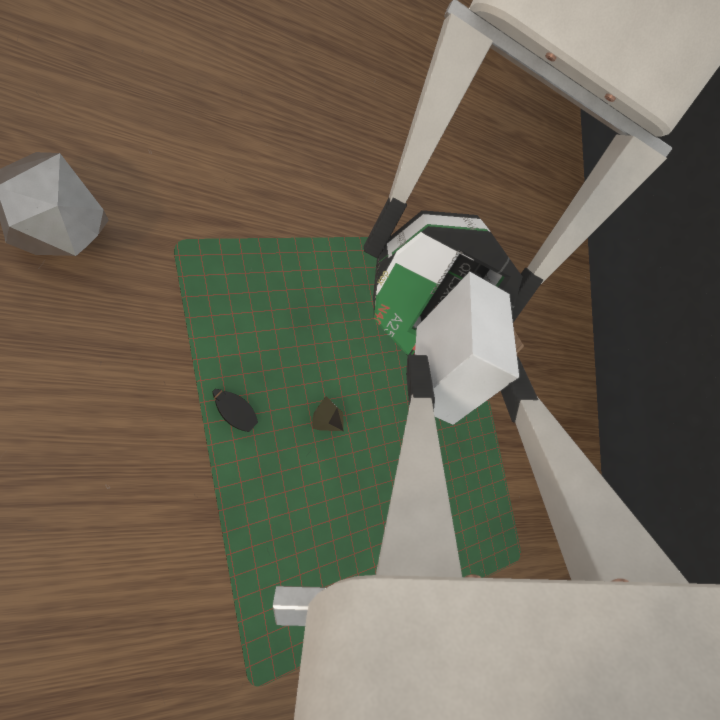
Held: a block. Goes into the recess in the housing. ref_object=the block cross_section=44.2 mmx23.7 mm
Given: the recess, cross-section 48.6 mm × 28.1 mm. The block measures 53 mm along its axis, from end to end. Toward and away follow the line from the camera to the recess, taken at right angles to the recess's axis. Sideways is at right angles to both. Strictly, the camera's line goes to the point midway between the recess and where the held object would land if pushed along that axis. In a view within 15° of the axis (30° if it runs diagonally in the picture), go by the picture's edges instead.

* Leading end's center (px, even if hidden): [460, 310]
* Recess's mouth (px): [457, 305]
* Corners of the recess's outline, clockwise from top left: [460, 254], [505, 278], [454, 350], [411, 330]
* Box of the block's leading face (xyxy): [418, 272, 507, 343]
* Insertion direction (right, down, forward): [0.01, -0.52, 0.85]
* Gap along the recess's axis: 14 mm
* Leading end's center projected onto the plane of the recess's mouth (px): [456, 299]
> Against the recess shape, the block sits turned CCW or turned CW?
CW
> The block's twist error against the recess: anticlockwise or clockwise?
The twist error is clockwise.
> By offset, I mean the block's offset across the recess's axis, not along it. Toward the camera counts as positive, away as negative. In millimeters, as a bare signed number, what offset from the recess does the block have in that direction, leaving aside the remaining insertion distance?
4
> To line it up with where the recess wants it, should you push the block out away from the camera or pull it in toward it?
Push out
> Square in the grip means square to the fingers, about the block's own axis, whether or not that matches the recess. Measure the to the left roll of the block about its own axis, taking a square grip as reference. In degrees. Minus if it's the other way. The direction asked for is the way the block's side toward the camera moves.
-29
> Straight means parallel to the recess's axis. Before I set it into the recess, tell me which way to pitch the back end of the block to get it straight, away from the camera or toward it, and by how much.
Toward the camera by 13°
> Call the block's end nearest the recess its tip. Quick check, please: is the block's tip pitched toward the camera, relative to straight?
Yes
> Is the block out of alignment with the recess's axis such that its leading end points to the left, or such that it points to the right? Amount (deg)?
Right, 13°
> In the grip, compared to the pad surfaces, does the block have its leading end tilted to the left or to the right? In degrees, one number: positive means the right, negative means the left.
6
